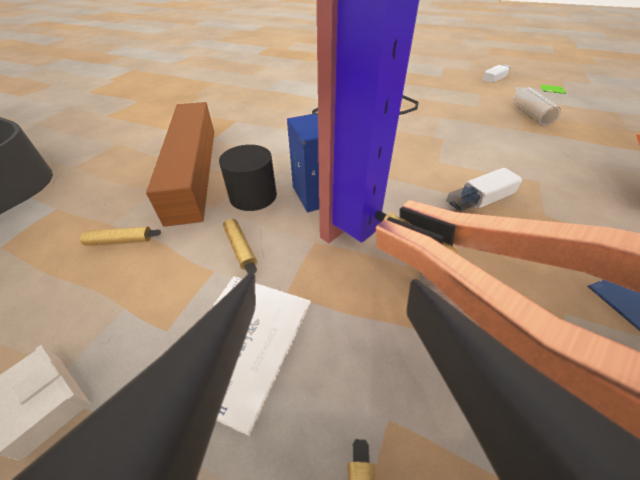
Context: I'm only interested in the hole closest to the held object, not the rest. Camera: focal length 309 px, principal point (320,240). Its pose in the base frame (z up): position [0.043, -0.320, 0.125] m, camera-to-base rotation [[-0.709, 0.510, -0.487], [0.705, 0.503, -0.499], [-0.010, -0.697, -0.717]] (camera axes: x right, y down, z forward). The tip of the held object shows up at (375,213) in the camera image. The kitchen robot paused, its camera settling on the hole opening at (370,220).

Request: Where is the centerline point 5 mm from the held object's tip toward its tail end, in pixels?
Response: (383,218)

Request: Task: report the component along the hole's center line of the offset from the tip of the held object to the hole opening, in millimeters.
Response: 0.2

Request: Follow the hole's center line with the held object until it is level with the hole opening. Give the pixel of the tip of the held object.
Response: (375,213)

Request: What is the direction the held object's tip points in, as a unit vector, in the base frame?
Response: [0.00, -1.00, 0.01]

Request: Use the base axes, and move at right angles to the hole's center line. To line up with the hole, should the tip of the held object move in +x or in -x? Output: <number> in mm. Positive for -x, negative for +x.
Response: -3.6

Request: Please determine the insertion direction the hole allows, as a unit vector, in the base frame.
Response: [0.00, -1.00, 0.00]

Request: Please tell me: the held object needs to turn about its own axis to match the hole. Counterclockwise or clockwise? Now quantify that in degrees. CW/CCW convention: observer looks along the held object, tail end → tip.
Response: Unclear from this view: probably between 2° counterclockwise and 45° counterclockwise. I'd look again from closer, or from another side.

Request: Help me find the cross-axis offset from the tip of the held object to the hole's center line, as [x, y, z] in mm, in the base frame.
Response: [3.6, 0.0, -2.0]

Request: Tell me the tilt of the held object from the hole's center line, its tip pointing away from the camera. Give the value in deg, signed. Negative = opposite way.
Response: 0
